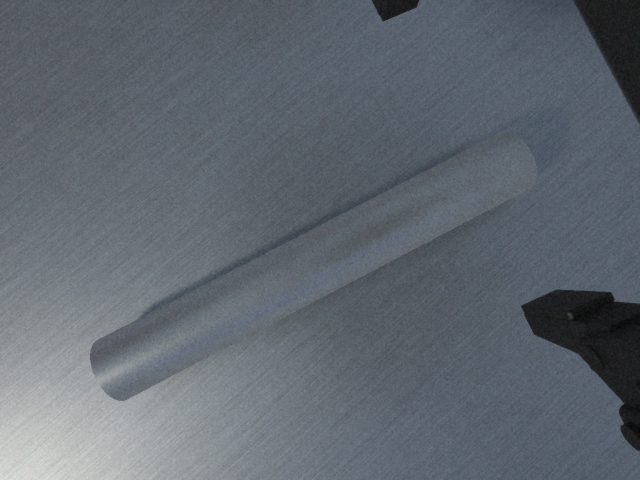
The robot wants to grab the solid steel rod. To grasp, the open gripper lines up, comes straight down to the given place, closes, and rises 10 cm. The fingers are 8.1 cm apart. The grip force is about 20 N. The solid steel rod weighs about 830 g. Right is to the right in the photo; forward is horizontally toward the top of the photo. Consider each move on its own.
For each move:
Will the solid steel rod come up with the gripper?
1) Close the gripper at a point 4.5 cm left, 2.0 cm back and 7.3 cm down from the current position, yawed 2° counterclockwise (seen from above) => Yes.
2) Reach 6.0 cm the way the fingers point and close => No.
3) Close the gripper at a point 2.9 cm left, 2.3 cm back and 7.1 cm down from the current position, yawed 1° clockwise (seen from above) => Yes.
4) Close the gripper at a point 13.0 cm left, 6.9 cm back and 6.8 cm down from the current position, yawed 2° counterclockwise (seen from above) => No.
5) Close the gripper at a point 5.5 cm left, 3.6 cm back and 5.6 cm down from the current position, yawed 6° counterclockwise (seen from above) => No.
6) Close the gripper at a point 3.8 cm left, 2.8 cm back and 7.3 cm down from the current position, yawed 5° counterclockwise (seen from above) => Yes.
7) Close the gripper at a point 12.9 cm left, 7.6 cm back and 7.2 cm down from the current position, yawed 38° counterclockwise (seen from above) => No.
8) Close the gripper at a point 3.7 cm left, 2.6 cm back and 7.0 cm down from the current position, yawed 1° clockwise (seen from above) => Yes.
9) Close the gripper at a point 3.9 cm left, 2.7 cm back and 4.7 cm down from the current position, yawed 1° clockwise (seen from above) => No.
